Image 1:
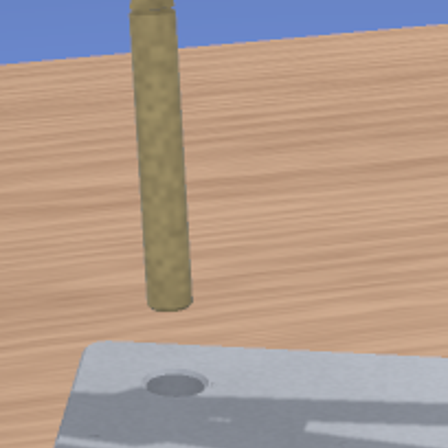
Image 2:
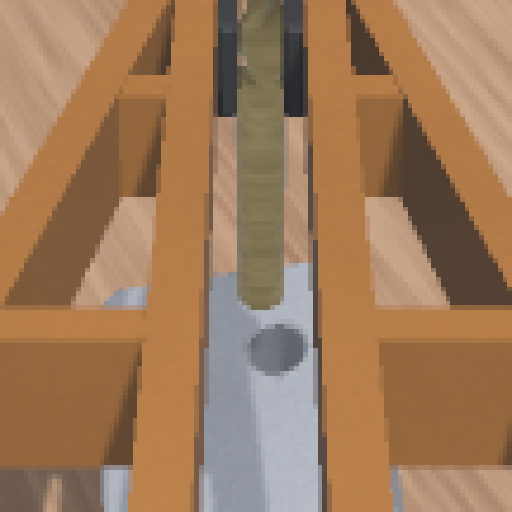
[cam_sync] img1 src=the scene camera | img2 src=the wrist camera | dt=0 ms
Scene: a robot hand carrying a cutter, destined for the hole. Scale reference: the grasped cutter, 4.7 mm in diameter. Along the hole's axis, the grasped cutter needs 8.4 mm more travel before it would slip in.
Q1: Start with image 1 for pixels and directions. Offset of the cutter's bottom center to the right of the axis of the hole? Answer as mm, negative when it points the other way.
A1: -1
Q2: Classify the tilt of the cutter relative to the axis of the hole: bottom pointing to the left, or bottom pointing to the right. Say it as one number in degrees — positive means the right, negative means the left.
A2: 4
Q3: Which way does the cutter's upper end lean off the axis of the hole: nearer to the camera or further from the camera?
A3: further
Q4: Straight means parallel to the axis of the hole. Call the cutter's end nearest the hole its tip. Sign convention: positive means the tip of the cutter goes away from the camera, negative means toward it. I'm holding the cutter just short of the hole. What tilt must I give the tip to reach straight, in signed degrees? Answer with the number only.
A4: 9
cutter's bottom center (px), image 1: [170, 307]
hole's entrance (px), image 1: [175, 382]
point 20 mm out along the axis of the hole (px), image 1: [177, 200]
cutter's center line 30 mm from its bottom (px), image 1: [152, 14]
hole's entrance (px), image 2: [275, 346]
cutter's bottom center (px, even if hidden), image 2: [261, 295]
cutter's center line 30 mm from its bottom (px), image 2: [261, 78]
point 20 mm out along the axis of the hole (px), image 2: [245, 231]
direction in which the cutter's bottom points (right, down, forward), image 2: [0.00, 0.76, 0.65]
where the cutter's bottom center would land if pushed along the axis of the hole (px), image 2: [273, 342]
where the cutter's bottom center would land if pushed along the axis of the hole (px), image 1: [169, 383]
